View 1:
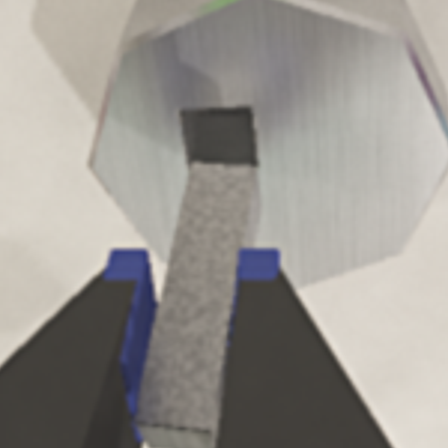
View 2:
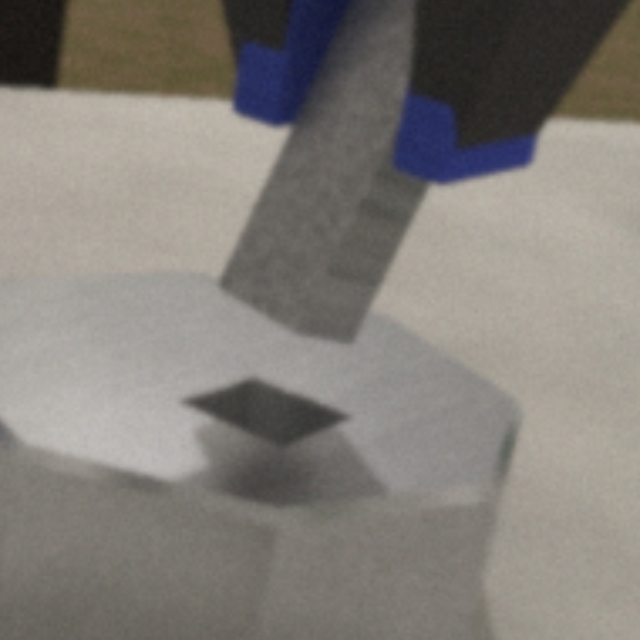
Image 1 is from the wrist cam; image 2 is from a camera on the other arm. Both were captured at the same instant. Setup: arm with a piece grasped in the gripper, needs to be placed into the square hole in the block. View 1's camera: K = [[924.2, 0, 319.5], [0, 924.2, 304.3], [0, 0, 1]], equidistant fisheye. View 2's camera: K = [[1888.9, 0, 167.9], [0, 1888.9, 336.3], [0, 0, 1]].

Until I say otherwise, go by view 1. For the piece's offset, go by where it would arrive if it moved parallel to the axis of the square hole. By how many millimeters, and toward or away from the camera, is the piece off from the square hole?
3 mm away from the camera.

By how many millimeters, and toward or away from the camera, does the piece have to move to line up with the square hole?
3 mm toward the camera.

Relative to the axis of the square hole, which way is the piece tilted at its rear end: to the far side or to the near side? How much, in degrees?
Far side, 19°

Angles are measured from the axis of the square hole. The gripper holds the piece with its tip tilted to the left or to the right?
The tip is tilted to the right.

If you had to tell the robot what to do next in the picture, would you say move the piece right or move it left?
I'd say move it left.

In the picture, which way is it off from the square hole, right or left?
right
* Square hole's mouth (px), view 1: (219, 139)
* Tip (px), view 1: (227, 183)
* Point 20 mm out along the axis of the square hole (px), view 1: (207, 214)
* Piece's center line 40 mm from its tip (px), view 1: (180, 422)
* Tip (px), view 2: (284, 317)
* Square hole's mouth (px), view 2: (266, 409)
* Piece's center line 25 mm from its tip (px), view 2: (399, 77)
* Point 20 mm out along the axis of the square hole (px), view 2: (302, 210)
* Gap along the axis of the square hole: 8 mm
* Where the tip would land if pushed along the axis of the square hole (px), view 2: (269, 396)
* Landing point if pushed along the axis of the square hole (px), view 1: (231, 154)
